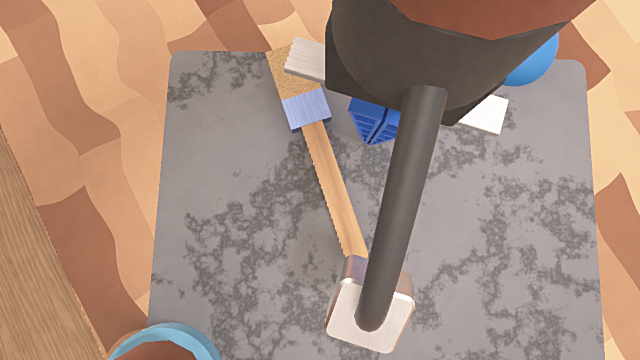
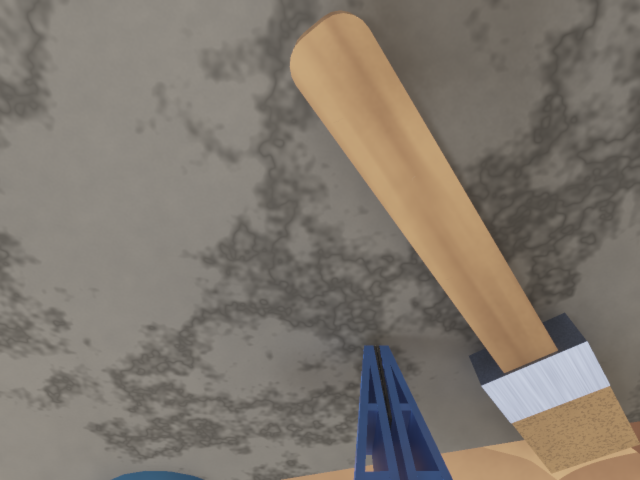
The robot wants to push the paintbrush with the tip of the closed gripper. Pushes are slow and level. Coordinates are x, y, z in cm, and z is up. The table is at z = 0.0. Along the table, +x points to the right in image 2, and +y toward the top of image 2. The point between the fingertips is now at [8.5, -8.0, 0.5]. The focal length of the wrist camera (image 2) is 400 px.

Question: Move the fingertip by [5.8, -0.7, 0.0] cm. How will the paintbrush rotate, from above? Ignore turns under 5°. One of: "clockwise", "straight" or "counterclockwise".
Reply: counterclockwise
